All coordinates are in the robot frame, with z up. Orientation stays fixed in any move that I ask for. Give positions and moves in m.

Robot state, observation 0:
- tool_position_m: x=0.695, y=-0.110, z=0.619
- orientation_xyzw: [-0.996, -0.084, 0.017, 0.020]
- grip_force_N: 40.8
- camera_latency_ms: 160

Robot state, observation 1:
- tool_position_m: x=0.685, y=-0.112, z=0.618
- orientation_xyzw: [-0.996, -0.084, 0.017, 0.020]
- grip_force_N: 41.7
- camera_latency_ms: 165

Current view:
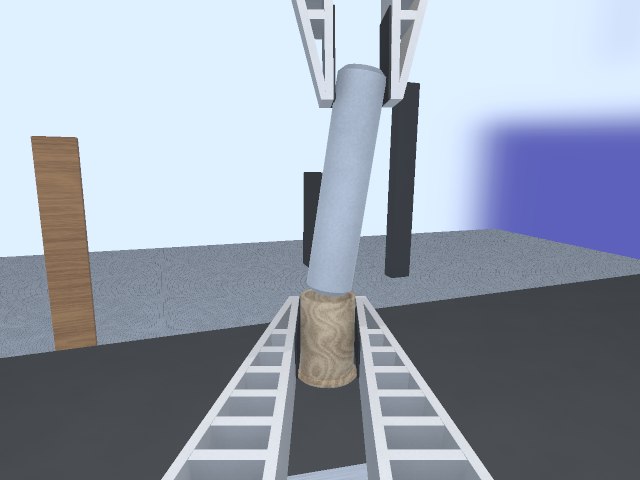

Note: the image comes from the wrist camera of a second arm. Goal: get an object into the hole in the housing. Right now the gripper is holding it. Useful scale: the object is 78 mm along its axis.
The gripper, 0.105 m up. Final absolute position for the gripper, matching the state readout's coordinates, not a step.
x=0.685, y=-0.112, z=0.723
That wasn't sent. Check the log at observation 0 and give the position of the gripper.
x=0.695, y=-0.110, z=0.619
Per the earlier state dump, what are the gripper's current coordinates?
x=0.685, y=-0.112, z=0.618
